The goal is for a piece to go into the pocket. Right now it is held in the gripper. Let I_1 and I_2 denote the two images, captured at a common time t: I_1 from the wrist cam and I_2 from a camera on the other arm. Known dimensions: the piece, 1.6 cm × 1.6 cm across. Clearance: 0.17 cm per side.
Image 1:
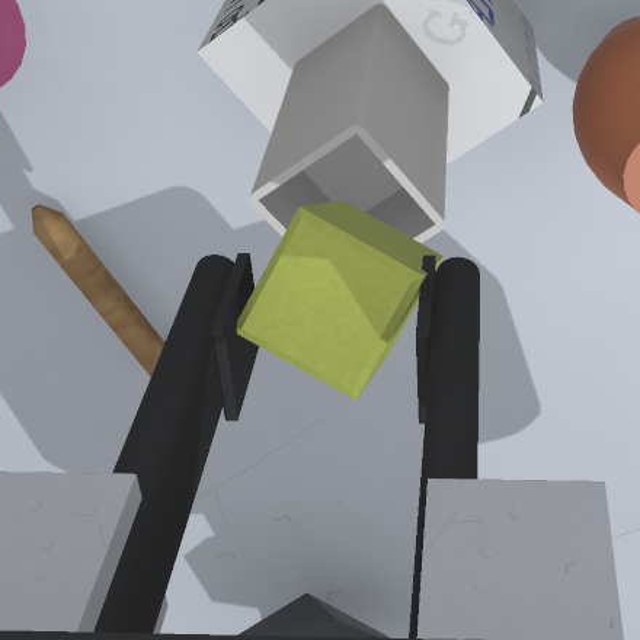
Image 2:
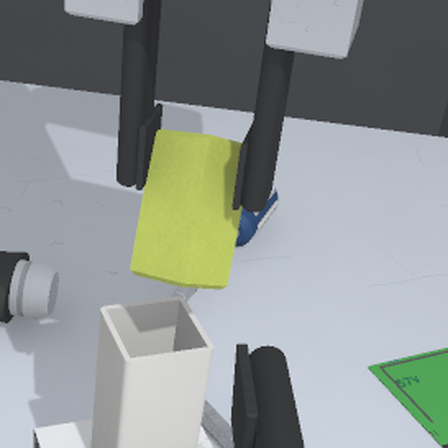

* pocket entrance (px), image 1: (347, 212)
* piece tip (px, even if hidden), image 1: (367, 277)
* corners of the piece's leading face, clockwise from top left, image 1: (347, 209), (434, 258), (386, 344), (300, 295)
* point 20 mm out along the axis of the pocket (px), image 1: (333, 288)
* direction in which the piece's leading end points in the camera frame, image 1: [0.06, -0.06, 1.00]
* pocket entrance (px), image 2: (155, 327)
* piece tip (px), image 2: (177, 282)
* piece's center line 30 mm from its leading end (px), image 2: (202, 150)
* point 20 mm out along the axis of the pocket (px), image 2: (164, 257)
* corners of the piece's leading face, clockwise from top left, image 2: (135, 275), (174, 278), (220, 289), (182, 287)
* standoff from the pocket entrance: 15.3 mm
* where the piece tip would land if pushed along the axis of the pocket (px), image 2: (171, 335)
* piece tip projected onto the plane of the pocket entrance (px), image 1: (375, 220)
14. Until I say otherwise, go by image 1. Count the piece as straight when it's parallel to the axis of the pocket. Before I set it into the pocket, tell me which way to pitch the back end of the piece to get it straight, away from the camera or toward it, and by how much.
Away from the camera by 28°
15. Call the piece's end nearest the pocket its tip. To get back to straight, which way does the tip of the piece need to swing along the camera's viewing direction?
Toward the camera
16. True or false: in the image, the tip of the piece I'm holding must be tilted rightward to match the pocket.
False
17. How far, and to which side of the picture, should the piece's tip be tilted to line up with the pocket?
8° to the left
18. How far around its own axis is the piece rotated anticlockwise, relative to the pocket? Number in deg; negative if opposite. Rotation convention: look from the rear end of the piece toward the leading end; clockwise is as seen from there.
26
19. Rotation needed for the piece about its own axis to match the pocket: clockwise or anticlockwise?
clockwise
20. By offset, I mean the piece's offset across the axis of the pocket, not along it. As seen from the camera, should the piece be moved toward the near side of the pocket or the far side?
near
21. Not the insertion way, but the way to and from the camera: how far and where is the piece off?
0.6 mm too far from the camera
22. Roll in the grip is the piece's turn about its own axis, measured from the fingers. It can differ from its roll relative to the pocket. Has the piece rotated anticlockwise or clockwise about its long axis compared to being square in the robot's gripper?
clockwise
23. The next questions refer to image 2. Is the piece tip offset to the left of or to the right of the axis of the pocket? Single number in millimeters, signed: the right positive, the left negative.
3.8
